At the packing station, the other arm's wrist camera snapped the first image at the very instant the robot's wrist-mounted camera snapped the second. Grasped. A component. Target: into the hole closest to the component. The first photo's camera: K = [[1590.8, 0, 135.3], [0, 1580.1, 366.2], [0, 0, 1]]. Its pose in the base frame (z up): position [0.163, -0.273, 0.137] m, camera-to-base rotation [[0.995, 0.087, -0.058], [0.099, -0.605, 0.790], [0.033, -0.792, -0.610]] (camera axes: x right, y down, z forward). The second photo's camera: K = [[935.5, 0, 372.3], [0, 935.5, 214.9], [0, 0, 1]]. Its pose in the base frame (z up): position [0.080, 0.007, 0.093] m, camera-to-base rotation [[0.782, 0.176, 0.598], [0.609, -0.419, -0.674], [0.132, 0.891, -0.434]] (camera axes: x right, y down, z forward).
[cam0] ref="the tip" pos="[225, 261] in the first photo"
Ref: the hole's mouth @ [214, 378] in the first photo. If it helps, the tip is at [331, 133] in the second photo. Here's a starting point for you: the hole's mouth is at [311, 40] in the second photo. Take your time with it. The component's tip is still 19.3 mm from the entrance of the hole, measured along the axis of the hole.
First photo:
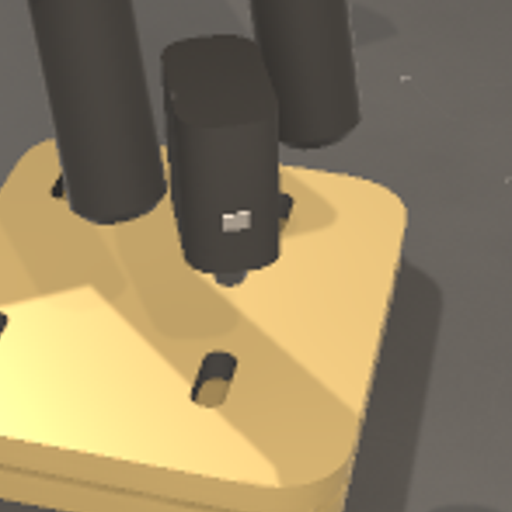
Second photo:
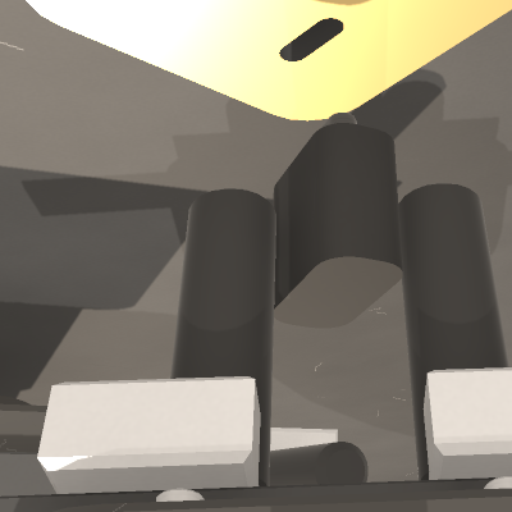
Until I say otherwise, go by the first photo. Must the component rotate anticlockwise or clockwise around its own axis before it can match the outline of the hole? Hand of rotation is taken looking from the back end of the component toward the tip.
clockwise

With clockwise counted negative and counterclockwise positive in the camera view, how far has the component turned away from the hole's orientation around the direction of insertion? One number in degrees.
+20°

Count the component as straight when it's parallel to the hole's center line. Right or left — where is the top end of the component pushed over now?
It is pushed over to the left.

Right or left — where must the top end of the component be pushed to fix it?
It must be pushed to the right.

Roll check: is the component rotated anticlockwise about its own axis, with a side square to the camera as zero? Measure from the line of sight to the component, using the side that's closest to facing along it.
yes

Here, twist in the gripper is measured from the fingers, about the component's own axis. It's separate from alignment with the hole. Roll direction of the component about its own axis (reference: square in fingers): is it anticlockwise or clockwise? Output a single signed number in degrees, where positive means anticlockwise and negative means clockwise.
-25

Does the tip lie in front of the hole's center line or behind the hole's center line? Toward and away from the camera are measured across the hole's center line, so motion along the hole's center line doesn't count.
behind

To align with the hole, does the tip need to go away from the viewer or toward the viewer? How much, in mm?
2 mm toward
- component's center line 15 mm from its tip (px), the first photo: [221, 167]
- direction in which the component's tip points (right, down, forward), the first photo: [0.07, 0.79, 0.61]
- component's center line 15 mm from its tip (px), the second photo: [333, 216]
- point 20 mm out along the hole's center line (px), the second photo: [324, 142]
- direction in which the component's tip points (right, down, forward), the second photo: [-0.04, -0.87, 0.49]
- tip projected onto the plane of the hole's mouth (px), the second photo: [318, 35]
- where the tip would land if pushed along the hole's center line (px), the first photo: [216, 371]
